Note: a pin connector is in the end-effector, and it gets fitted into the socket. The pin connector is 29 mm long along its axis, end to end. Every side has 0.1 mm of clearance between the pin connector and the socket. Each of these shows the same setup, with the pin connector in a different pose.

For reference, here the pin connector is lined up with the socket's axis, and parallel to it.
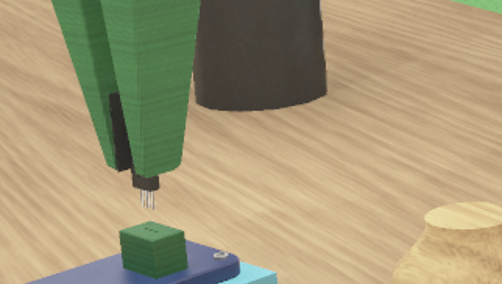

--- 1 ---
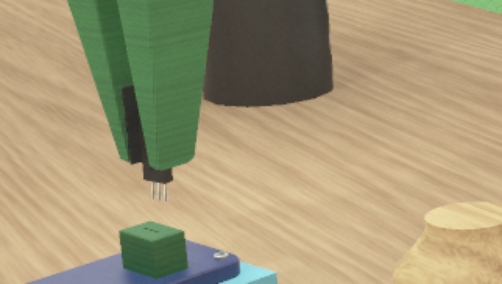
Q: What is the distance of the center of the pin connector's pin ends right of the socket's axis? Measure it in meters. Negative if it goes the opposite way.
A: 0.004
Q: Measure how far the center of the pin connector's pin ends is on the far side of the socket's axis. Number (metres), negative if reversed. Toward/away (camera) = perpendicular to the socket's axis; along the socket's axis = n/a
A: 0.008
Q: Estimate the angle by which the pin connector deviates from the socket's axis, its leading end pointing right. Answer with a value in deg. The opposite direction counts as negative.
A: -1
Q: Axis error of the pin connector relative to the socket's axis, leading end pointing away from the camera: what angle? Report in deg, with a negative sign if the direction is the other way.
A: 2
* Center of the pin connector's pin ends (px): x=160, y=199

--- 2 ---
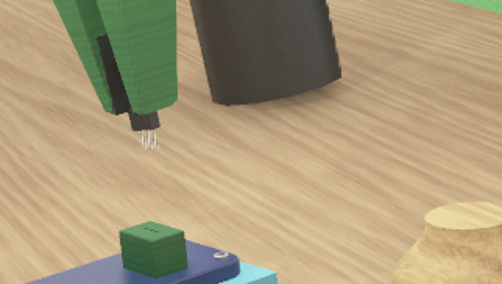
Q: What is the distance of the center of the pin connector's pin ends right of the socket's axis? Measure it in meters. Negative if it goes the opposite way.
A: 0.003
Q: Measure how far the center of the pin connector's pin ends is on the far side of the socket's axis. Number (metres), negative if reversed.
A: 0.002
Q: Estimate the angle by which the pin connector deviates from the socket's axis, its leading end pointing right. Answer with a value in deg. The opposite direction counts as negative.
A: 7
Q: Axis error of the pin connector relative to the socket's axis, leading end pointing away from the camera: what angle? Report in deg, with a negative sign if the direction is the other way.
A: -4
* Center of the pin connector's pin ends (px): x=151, y=148

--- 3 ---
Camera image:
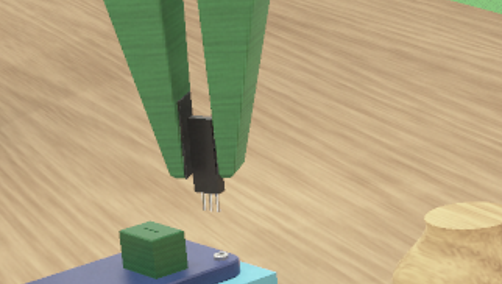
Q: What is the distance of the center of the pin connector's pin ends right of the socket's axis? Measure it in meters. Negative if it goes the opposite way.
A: 0.018
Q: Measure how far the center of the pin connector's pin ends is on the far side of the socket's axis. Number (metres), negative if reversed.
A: 0.003
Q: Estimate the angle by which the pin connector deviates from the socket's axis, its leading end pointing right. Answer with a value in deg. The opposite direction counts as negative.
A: 0
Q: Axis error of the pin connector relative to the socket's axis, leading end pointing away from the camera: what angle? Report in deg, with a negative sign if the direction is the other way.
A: 0
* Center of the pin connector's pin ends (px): x=211, y=211

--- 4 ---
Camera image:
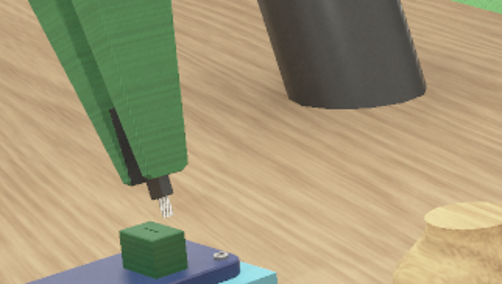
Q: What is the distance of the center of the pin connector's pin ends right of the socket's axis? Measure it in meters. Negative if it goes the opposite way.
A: 0.006
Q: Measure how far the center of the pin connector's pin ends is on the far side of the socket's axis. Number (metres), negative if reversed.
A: -0.003
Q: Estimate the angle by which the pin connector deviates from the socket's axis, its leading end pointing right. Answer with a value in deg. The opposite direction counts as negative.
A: 10
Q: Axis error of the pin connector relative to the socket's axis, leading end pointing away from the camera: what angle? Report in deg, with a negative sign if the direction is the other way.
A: -17
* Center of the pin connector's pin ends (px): x=168, y=216
